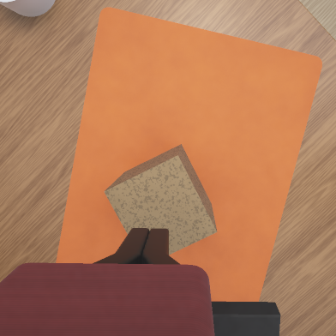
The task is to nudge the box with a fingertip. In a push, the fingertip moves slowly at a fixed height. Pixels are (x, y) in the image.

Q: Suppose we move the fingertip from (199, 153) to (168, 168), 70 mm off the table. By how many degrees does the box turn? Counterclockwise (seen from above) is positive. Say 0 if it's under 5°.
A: 19
